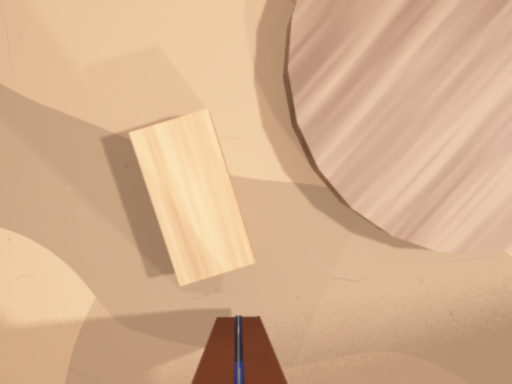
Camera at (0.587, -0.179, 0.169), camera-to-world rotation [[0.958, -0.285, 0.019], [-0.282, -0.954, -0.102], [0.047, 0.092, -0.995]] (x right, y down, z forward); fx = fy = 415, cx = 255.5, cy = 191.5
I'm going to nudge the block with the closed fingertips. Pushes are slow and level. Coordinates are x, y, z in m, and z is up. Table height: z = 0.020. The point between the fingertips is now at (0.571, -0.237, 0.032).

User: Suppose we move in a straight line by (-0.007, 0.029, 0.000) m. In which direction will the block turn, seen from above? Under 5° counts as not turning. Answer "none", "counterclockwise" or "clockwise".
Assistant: clockwise
